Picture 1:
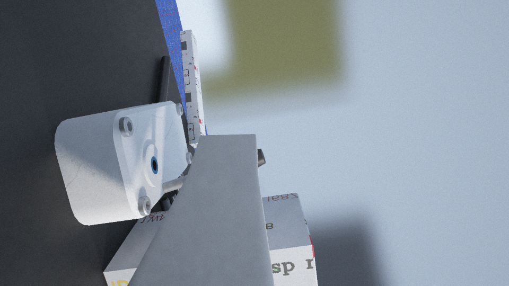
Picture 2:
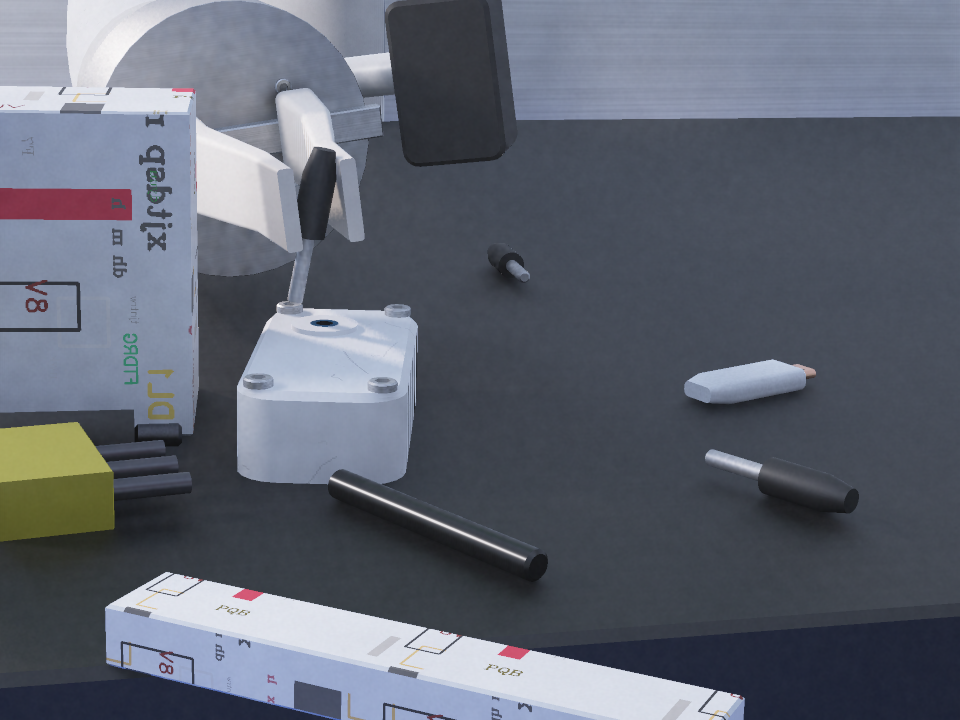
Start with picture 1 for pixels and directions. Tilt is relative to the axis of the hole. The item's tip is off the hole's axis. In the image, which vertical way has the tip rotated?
Down

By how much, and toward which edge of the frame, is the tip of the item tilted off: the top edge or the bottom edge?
10° toward the bottom edge

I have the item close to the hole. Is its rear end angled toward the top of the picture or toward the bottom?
Top

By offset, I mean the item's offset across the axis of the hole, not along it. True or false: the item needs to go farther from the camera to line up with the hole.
True

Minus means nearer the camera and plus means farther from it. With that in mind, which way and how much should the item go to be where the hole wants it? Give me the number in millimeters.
+3.4 mm

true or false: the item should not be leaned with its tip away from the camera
true

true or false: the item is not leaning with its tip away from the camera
false

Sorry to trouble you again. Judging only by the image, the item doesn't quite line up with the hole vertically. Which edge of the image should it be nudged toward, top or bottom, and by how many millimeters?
Top, 9.4 mm

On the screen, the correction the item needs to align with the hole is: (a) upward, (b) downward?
(a) upward

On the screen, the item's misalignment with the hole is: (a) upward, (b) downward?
(b) downward
